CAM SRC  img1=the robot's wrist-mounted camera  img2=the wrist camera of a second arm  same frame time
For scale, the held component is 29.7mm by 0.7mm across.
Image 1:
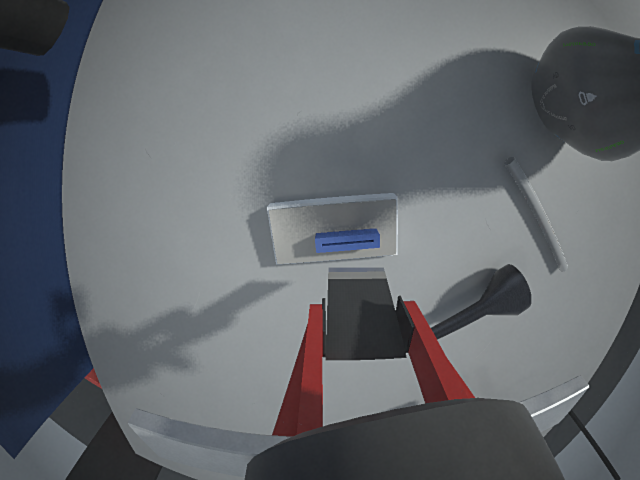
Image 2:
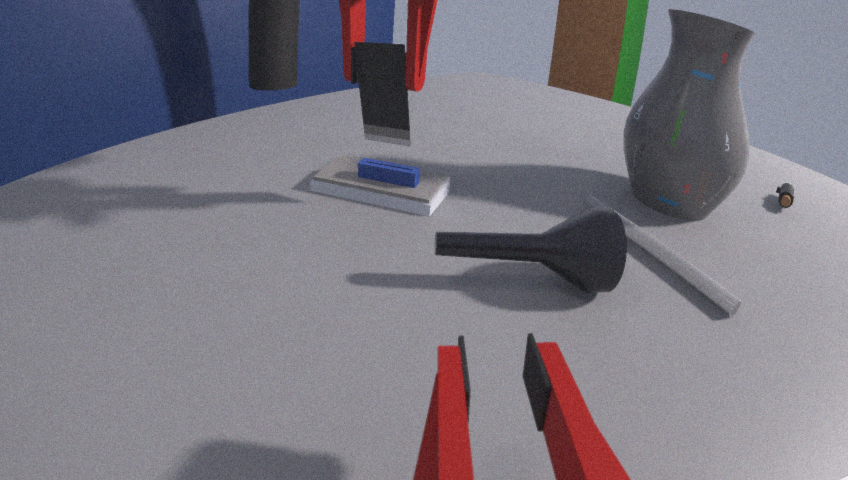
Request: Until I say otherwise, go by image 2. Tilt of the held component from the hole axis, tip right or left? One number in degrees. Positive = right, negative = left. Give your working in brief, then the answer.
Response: Tip at (387, 142)
50 mm back along its center line: (380, 59)
If it were straight, that would be at (388, 57)
The difference has a component of 8.1 px left
At about 1.9 px/mm, that's 8.1 / 1.9 = 4.3 mm
Its tail end leans asin(4.3 / 50) = 5° that way, so its tip points right
Answer: +5

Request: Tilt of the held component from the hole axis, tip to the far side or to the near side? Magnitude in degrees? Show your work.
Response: If it were straight, the held component would be seen about 68° from end-on
It's seen about 62° from end-on
Its tail end leans 68 - 62 = 6° to the near side, so its tip points to the far side
Answer: Far side, 6°

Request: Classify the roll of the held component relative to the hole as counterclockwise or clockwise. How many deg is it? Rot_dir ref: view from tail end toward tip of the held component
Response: Clockwise, 4°

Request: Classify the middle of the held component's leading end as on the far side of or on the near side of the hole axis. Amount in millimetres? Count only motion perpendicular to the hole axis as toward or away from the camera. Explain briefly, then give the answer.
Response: Image 2: tip at (387, 142), hole at (388, 165)
Image 1: tip at (356, 268), hole at (347, 243)
Let g be the gap along the axis, d the offset away from image 2's camera, and s the offset to the right in image 2
s ≈ -0.6 mm
In image 2 it looks 13.1 mm out along the axis: 0.91 g + 0.42 d = 13.1
In image 1 it looks 13.9 mm out along the axis: 0.38 g - 0.89 d - 0.25 s = 13.9
Solving: g = 18.0 mm, d = -7.8 mm
Answer: Near side, 7.8 mm
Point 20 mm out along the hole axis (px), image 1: (351, 257)
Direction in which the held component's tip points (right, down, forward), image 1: [0.04, -0.47, 0.88]
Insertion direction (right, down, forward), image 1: [0.02, -0.36, 0.93]
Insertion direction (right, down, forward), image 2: [-0.04, 0.82, 0.57]
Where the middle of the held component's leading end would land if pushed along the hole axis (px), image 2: (387, 170)
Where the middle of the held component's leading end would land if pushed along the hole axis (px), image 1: (353, 254)
